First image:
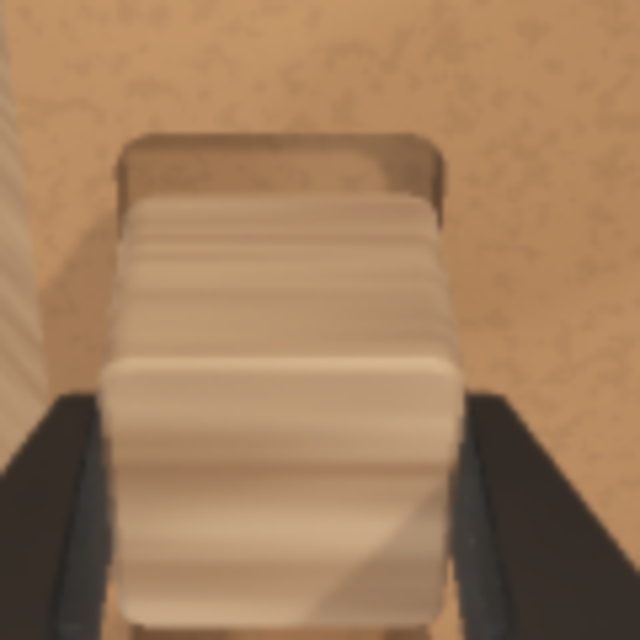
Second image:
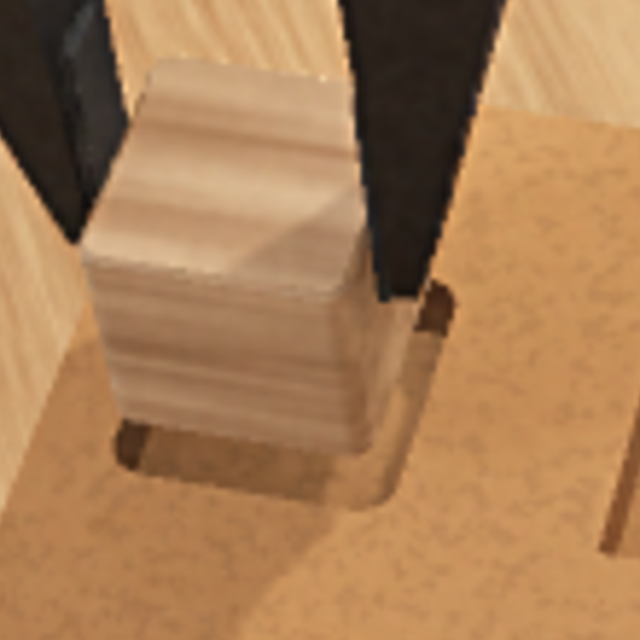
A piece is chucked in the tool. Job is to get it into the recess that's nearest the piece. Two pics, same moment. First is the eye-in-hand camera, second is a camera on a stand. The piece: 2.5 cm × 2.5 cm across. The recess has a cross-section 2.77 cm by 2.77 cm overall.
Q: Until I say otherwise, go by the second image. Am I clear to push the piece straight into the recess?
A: Yes. It's lined up and straight, so slide it straight in.
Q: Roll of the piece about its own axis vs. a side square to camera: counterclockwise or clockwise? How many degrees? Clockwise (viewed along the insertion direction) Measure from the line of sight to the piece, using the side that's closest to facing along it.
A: 25 degrees clockwise
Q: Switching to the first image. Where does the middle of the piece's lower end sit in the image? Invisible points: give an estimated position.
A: (281, 324)
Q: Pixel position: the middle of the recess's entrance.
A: (280, 278)
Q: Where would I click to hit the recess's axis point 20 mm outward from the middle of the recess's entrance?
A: (280, 412)
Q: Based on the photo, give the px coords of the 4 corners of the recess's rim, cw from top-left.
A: (112, 133), (448, 133), (428, 405), (132, 405)
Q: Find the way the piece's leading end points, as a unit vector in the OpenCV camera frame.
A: [0.00, -0.61, 0.79]
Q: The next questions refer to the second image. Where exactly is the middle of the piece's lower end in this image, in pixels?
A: (277, 336)
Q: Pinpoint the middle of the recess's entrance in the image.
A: (286, 374)
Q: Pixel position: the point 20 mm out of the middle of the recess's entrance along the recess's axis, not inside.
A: (262, 241)
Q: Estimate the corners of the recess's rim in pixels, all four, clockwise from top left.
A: (190, 240), (464, 283), (388, 517), (102, 468)
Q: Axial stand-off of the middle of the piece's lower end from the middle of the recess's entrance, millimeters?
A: 6.6 mm
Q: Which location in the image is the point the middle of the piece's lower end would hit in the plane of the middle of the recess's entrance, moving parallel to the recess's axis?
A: (285, 379)
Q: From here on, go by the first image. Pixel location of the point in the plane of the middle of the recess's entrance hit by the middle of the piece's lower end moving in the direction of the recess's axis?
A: (281, 283)
